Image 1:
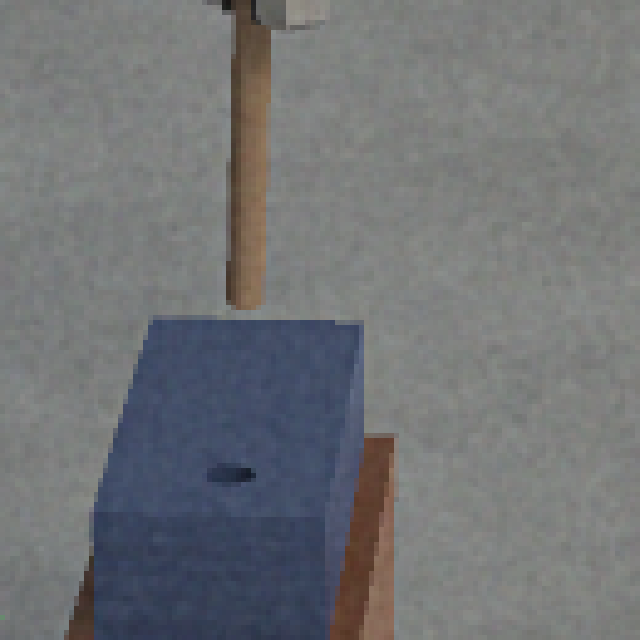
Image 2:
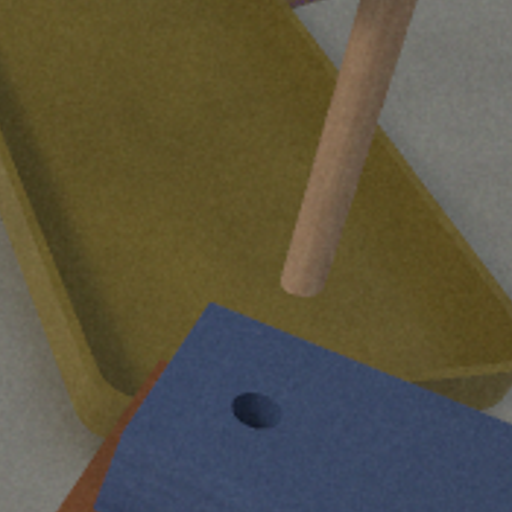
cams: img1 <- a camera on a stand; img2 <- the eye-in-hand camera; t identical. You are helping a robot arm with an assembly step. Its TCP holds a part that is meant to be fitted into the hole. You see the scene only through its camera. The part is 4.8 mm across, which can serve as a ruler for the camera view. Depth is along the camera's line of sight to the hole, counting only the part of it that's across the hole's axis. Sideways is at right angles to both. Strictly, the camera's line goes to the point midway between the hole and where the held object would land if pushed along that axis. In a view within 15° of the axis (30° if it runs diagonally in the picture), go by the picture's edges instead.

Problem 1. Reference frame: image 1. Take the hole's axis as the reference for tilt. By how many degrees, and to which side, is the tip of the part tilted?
2° to the left
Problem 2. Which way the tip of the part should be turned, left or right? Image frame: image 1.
It should be turned to the right.
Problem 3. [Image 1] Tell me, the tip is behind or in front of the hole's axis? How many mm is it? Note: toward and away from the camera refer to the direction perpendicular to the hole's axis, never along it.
in front, 2.4 mm
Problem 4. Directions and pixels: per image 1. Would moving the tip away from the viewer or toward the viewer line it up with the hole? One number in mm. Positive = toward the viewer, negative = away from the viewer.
-2.4
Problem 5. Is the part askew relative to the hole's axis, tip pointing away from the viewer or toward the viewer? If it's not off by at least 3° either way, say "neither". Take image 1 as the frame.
away
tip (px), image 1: (245, 301)
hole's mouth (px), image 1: (230, 474)
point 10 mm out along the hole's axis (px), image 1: (229, 404)
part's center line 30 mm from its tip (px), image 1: (250, 91)
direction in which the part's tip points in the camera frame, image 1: [0.01, 0.85, 0.52]
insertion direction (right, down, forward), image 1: [0.03, 0.91, 0.40]
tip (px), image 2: (302, 282)
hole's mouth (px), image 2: (257, 410)
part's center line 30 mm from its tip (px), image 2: (369, 61)
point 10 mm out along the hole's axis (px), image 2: (282, 362)
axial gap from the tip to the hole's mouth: 25.4 mm
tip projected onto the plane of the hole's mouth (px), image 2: (234, 415)
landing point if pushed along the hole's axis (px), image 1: (247, 481)
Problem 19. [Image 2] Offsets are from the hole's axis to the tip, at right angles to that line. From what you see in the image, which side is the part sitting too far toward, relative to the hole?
The left
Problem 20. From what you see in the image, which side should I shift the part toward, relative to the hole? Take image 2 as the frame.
The right
